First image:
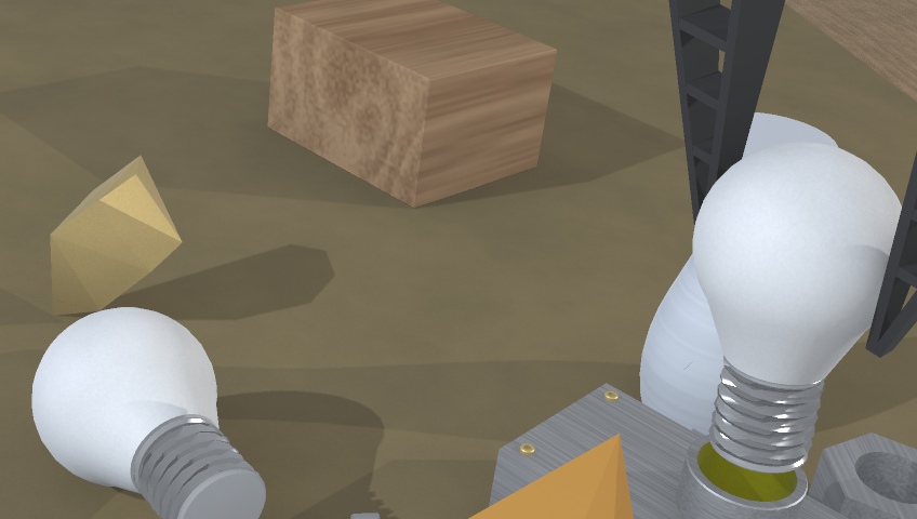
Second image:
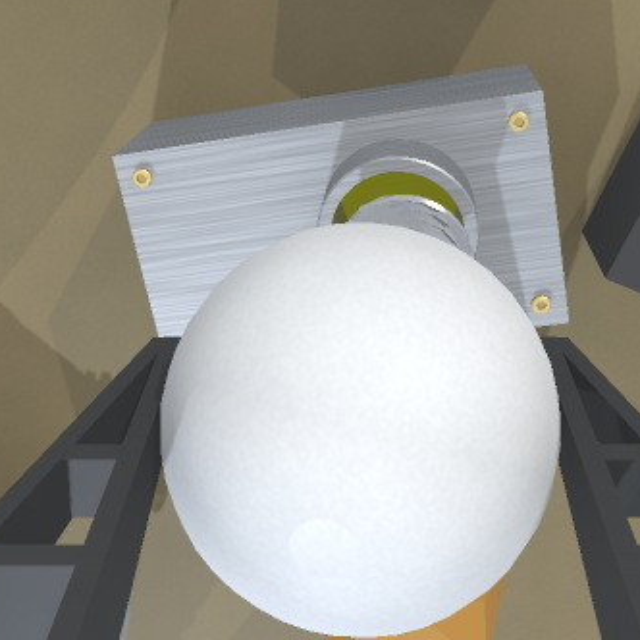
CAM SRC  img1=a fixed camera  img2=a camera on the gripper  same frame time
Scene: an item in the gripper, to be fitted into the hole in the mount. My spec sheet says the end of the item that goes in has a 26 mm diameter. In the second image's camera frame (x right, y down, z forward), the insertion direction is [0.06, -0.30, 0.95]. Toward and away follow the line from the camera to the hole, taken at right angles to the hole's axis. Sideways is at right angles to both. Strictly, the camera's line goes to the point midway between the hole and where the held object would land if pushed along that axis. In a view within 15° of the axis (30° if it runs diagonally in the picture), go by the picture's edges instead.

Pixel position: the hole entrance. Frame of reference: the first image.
(746, 468)
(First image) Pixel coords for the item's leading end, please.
(757, 447)
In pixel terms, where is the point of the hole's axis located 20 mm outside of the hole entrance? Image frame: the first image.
(765, 406)
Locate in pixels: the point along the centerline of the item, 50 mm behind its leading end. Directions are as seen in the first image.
(793, 271)
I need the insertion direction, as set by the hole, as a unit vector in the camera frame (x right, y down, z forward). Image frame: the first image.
[-0.13, 0.87, 0.47]
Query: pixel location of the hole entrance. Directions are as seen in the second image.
(397, 235)
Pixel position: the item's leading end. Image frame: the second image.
(406, 256)
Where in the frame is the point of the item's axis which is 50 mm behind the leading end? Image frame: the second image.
(367, 392)
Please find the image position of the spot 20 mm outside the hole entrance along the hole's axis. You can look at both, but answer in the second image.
(395, 276)
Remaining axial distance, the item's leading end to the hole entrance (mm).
8.4 mm
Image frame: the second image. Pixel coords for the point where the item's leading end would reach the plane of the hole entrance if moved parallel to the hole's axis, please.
(406, 240)
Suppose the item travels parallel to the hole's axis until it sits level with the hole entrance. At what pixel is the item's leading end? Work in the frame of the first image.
(749, 473)
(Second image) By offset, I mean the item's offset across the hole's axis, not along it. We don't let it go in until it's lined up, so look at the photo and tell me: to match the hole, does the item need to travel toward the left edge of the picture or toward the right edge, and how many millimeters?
Toward the left edge, 1.8 mm
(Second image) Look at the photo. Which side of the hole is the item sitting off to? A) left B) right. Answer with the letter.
B
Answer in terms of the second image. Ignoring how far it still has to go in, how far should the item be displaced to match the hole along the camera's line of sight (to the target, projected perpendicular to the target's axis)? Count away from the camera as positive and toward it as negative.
-0.9 mm
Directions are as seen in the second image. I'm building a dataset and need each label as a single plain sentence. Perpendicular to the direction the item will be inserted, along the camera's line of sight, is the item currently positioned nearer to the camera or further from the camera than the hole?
It is positioned further from the camera.
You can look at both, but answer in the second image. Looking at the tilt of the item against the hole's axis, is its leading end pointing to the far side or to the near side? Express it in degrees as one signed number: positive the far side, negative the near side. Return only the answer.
+1
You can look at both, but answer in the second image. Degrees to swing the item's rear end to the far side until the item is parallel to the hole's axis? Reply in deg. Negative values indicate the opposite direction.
+1
